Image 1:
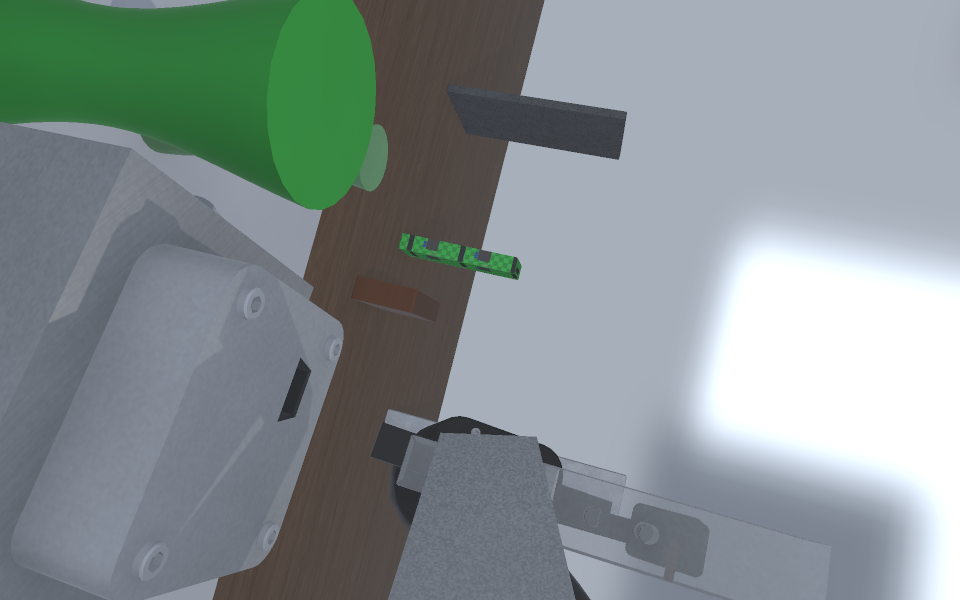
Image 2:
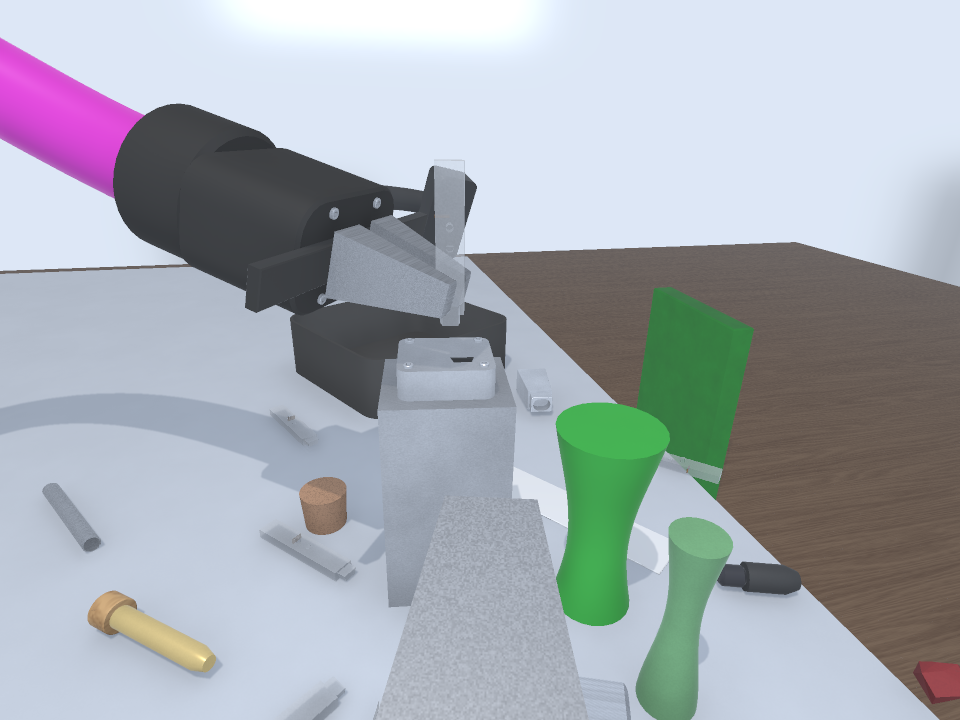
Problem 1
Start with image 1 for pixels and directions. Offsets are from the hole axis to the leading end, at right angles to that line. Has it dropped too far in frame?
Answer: Yes
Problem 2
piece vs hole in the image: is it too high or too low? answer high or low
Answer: low
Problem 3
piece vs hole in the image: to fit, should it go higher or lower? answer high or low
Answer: high
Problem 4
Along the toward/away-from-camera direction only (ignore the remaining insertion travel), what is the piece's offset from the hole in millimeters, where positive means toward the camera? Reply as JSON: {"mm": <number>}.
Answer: {"mm": -8.2}
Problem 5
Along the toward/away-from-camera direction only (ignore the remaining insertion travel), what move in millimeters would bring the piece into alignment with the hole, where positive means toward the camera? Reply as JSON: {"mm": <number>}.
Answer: {"mm": 8.2}
